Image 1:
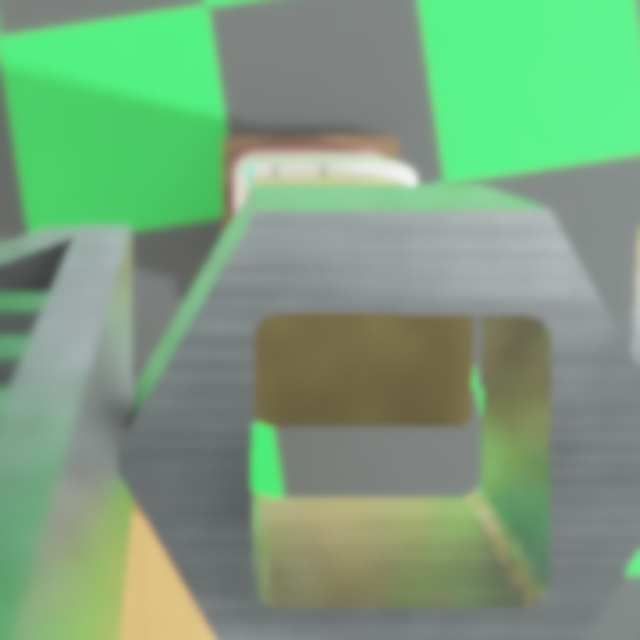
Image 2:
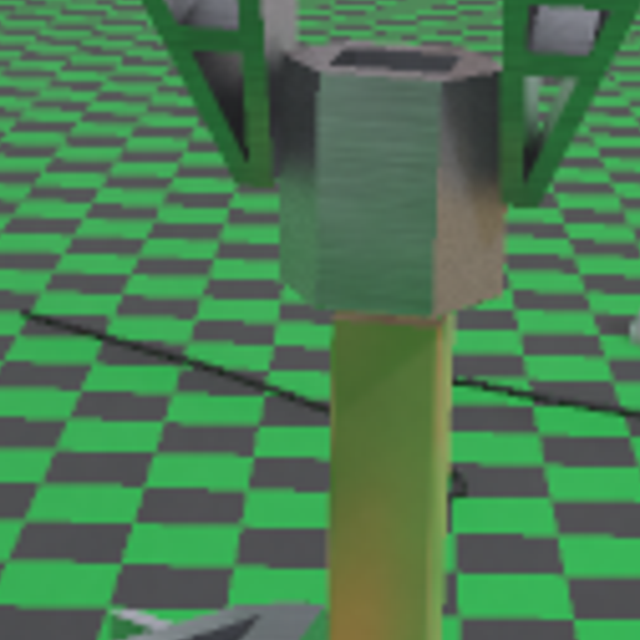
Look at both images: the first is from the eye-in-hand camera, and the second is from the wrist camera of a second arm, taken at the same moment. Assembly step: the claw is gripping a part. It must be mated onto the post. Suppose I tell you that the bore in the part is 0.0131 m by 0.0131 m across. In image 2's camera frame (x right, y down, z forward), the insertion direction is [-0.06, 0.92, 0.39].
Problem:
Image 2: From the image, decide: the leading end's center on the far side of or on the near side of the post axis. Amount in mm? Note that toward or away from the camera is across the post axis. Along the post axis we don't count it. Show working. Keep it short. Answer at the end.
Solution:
Leading end at [390, 289], post at [394, 309]
Gap along the axis ≈ 3.2 mm
Pushed straight on, it lands at [389, 316]
Its miss has a component of 7.7 px to the near side
Scale that way ≈ 2.36 px/mm
Offset = 7.7 / 2.36 = 3.3 mm
Final answer: near side, 3.3 mm
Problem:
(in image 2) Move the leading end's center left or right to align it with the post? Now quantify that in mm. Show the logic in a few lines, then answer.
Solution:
Leading end at [390, 289], post at [394, 309]
Gap along the axis ≈ 3.2 mm
Pushed straight on, it lands at [389, 316]
Its miss has a component of 5.0 px left
Scale that way ≈ 8.73 px/mm
Offset = 5.0 / 8.73 = 0.6 mm
Final answer: right, 0.6 mm
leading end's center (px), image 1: [365, 382]
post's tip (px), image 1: [363, 317]
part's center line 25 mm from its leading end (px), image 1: [400, 458]
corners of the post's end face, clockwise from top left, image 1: [254, 208], [474, 208], [472, 426], [254, 426]
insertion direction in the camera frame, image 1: [0.01, -0.06, 1.00]
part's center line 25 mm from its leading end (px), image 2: [396, 66]
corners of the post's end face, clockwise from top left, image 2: [349, 291], [456, 299], [441, 328], [330, 319]
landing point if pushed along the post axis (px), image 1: [362, 375]
